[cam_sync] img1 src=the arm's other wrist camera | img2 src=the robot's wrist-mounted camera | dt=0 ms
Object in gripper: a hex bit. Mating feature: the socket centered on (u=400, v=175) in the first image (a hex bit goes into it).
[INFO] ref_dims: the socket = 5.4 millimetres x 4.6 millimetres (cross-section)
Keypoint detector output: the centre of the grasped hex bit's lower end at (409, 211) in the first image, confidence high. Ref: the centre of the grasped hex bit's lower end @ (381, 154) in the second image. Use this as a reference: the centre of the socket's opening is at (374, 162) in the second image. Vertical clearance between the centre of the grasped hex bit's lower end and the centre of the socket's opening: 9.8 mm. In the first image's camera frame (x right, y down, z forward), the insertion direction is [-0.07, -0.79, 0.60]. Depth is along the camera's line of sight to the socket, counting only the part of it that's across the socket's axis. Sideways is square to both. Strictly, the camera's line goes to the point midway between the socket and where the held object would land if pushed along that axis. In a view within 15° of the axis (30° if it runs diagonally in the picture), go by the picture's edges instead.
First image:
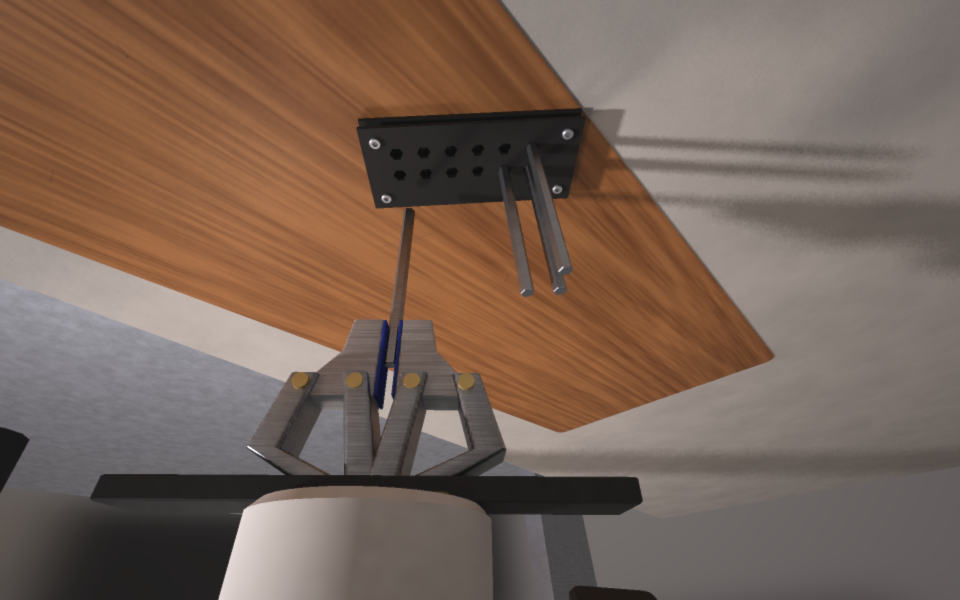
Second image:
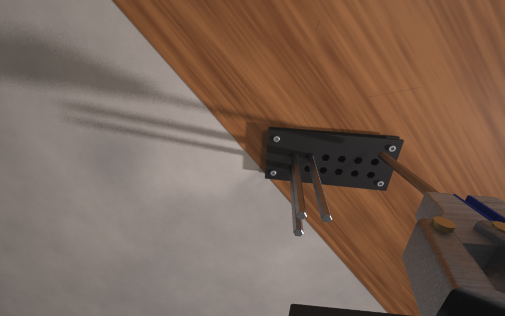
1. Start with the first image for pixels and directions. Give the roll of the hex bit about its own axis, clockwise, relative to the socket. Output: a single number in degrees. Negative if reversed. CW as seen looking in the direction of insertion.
+1.0
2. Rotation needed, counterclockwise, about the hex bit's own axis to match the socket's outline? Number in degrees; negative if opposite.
+1.0
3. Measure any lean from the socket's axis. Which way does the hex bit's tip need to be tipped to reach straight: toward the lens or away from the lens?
Away from the lens, by 2.7°.
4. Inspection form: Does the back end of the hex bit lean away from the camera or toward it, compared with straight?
The back end leans 2.7° away from the camera.
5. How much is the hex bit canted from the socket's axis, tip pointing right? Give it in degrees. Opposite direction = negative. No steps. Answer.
+3.9
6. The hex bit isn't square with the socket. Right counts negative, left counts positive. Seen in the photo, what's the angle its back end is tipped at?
3.9°
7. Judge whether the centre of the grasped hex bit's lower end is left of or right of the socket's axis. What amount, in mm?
4.1 mm right
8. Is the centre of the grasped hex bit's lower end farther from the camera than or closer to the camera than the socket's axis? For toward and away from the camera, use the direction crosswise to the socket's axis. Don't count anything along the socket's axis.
Farther
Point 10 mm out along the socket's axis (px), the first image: (399, 192)
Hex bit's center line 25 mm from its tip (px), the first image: (403, 260)
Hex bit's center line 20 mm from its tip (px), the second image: (400, 169)
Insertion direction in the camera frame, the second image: [0.14, -0.42, 0.90]
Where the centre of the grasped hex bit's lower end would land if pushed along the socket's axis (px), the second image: (374, 147)
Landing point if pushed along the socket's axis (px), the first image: (409, 195)
